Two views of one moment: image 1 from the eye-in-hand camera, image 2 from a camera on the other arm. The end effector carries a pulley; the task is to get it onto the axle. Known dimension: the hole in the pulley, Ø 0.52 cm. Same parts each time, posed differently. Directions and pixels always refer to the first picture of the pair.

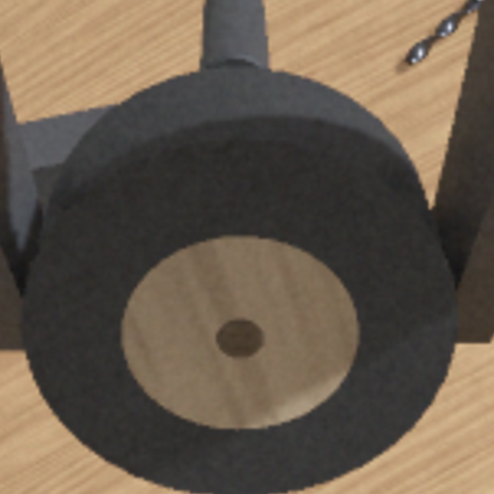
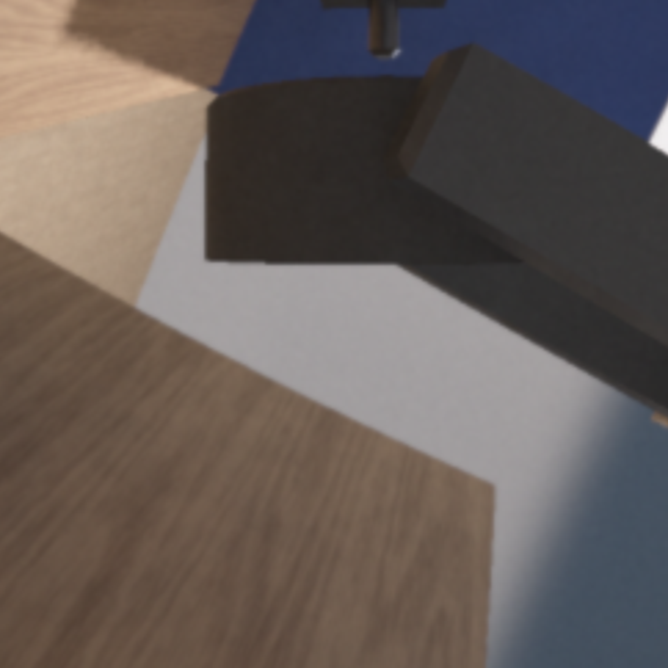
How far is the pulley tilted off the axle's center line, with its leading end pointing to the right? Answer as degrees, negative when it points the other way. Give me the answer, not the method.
0

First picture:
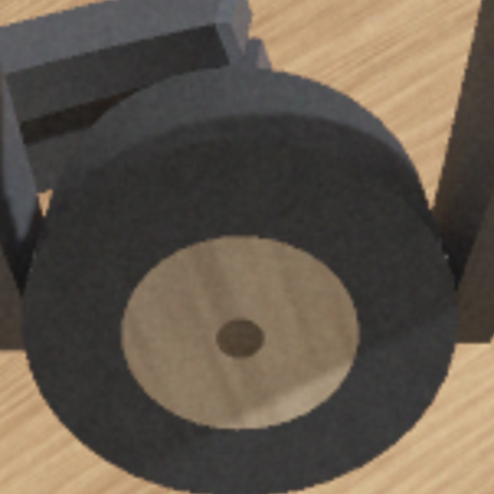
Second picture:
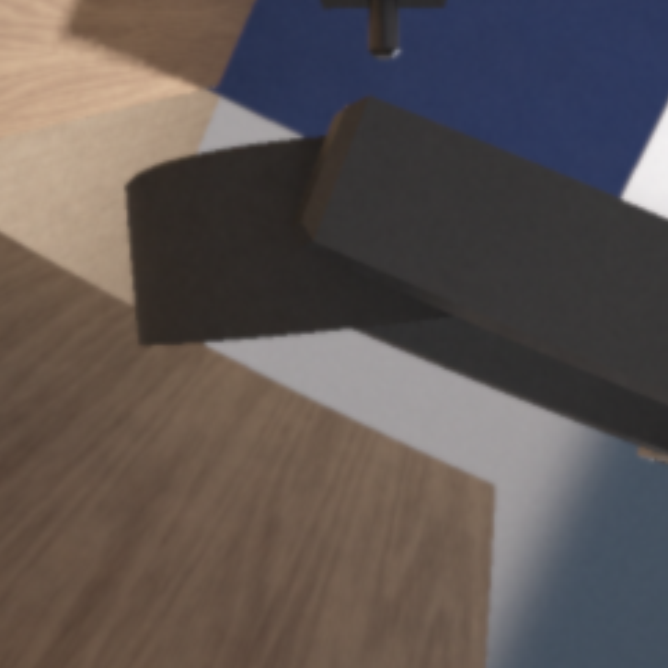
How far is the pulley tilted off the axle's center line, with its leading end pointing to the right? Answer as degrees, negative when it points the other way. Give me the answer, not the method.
+5
